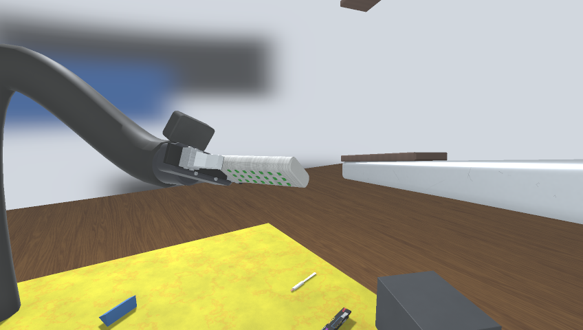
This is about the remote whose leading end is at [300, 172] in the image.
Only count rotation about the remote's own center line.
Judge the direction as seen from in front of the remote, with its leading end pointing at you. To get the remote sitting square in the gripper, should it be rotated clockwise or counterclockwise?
counterclockwise
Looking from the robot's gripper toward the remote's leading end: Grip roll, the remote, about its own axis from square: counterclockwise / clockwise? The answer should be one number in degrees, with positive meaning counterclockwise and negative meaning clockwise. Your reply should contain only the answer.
19
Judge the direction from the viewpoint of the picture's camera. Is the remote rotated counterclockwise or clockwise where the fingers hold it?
clockwise
